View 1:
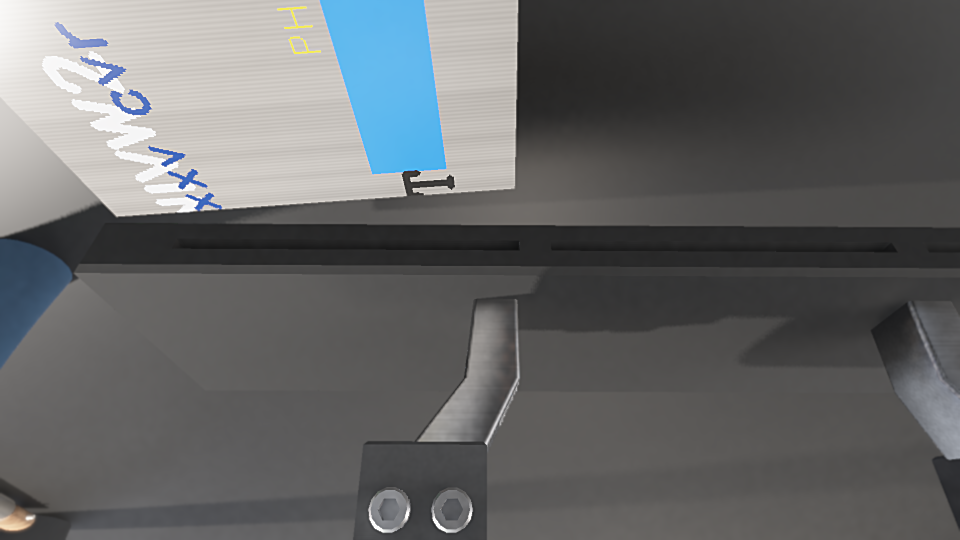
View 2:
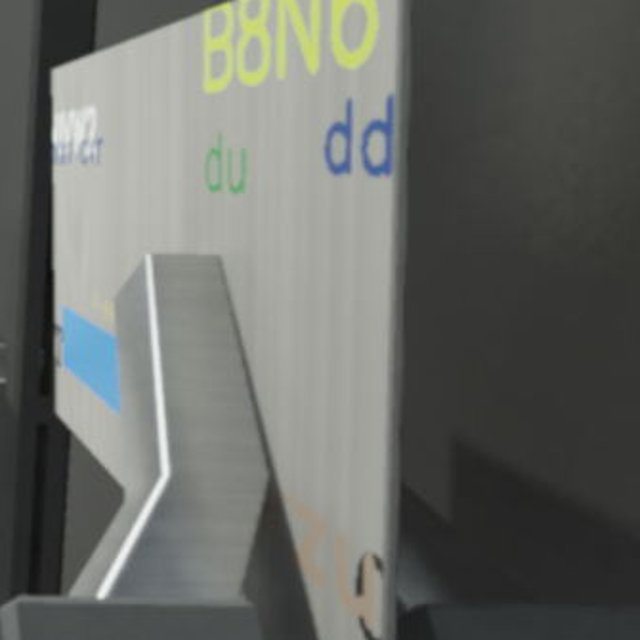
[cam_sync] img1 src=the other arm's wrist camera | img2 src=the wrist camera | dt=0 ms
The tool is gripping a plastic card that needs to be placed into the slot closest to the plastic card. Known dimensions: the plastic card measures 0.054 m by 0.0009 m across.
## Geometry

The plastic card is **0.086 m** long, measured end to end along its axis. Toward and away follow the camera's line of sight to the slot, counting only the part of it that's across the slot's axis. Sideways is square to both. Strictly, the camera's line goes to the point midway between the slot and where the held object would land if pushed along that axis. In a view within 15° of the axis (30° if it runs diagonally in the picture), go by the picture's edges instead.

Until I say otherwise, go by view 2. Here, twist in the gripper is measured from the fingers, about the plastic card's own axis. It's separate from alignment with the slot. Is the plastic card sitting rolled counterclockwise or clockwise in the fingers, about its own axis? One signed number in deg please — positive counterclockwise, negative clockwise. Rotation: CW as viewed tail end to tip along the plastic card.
3
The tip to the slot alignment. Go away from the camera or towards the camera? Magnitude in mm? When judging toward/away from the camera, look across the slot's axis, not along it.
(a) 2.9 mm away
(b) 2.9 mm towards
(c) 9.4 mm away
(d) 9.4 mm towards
a
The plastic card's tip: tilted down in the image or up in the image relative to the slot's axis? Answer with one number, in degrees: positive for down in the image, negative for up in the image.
2
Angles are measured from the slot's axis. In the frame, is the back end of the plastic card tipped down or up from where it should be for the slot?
up
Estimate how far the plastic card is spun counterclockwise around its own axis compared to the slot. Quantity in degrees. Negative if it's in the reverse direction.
3
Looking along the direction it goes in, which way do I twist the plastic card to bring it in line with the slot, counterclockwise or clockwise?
Twist it 3° clockwise.
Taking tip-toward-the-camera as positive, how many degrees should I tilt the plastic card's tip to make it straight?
2 degrees
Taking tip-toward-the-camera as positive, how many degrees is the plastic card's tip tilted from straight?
-2 degrees
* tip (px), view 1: (315, 201)
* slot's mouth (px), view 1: (347, 244)
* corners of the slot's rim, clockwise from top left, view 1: (178, 238), (517, 240), (518, 250), (173, 248)
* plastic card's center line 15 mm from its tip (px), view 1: (272, 106)
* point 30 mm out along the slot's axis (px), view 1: (288, 69)
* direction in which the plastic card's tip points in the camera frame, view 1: [0.05, 0.58, 0.81]
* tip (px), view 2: (57, 244)
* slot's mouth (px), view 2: (53, 240)
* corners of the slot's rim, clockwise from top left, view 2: (56, 77), (69, 77), (50, 394), (38, 394)
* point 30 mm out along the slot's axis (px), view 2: (111, 271)
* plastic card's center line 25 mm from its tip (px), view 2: (105, 262)
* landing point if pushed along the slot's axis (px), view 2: (37, 233)
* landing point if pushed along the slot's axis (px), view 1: (337, 257)
